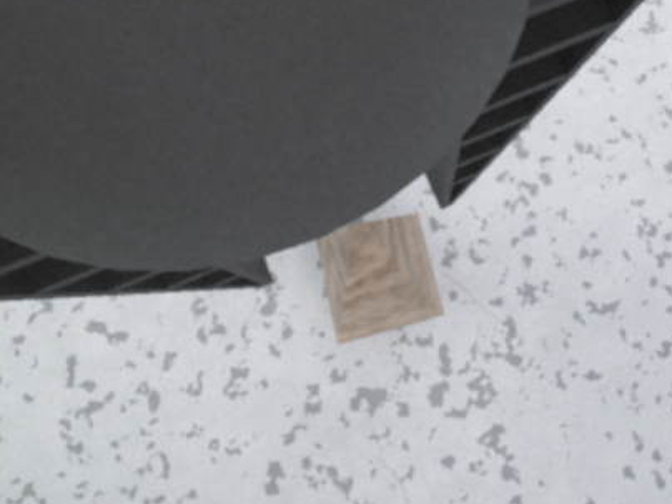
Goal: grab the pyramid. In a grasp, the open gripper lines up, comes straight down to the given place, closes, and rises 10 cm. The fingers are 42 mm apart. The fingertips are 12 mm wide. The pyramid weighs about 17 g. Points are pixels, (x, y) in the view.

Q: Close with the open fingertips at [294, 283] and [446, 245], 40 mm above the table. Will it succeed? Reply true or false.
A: true
